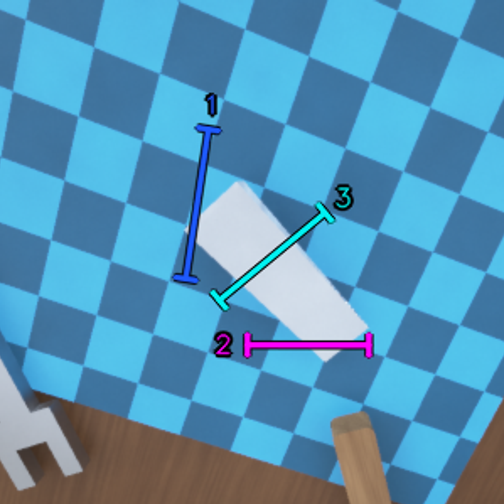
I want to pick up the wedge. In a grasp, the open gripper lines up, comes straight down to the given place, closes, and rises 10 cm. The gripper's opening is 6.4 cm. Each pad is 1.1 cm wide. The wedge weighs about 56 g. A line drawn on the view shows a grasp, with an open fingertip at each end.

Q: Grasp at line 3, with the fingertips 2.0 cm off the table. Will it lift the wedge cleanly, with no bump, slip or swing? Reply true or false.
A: true
